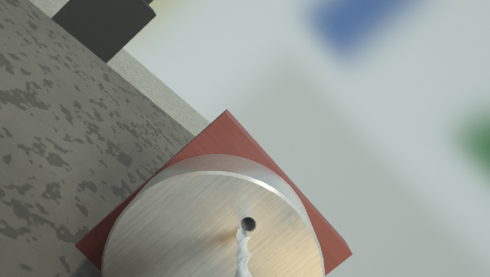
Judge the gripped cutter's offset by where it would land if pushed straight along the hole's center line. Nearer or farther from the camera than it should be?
farther

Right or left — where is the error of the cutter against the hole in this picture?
Left
